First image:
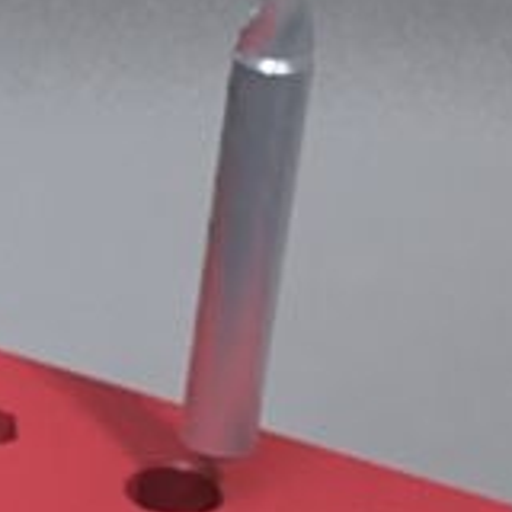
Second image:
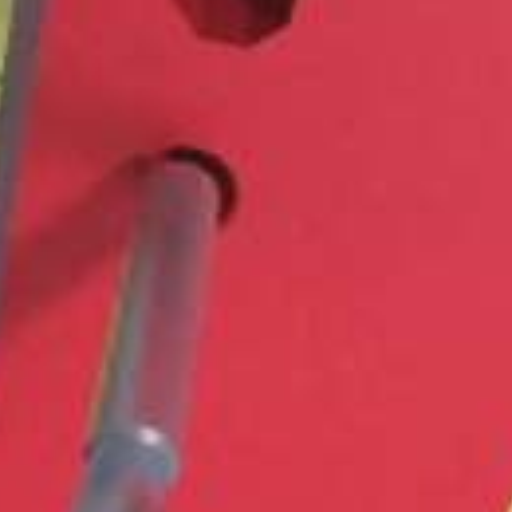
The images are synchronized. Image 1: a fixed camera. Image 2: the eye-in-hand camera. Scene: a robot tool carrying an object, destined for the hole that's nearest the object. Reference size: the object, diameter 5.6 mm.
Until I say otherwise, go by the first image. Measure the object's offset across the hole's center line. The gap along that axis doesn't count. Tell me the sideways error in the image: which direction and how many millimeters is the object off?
Right, 2.7 mm

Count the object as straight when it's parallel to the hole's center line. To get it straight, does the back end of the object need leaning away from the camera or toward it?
Toward the camera

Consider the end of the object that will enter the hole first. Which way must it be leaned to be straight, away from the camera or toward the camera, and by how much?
Away from the camera, 2°

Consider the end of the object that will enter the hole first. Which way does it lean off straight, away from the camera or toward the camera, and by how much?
Toward the camera, 2°
